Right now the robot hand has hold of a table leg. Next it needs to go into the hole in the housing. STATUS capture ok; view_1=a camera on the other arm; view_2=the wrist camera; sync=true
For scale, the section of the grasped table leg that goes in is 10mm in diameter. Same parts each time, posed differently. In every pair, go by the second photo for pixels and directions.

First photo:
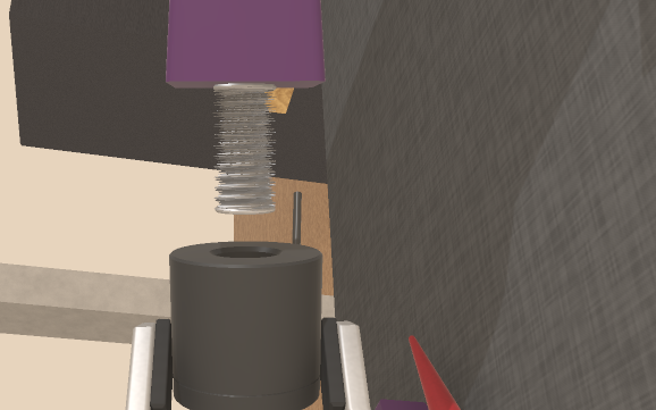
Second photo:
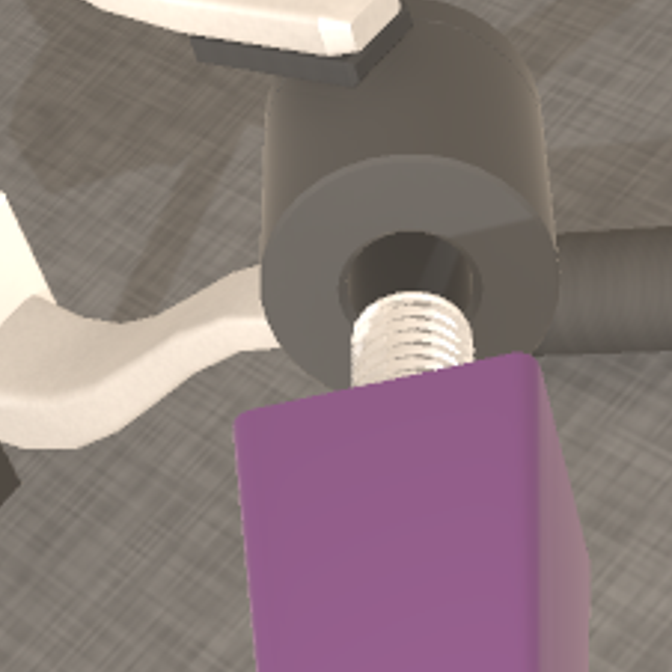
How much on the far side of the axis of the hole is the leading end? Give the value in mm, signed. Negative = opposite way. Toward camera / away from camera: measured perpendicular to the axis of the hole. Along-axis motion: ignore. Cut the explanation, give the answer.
-0.1

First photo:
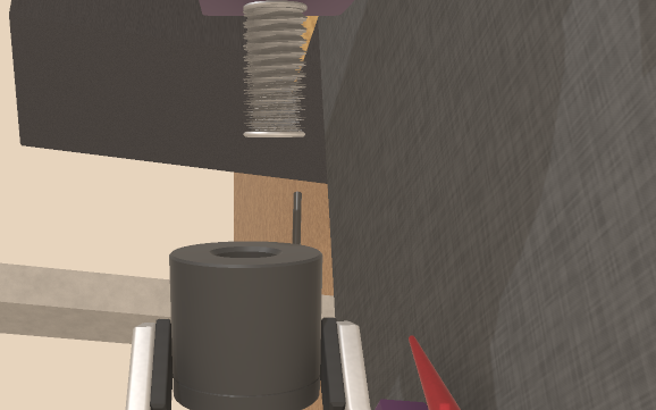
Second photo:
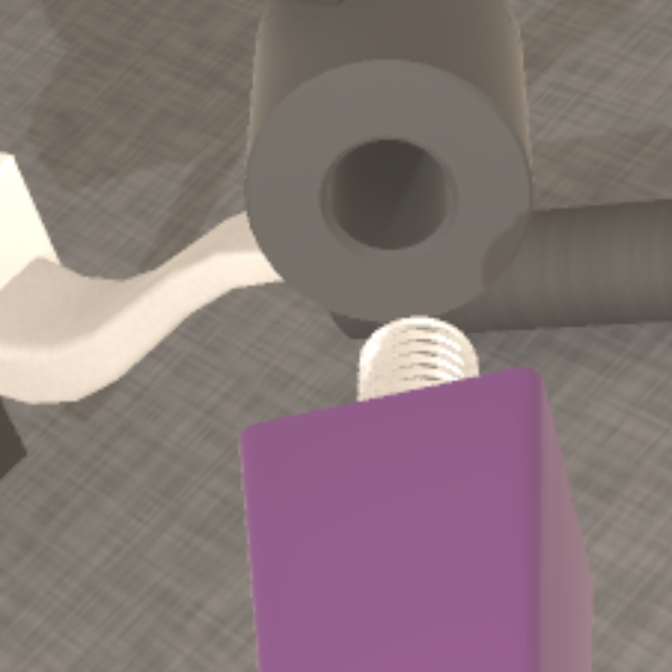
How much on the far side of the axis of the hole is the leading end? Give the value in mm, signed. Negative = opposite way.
4.1
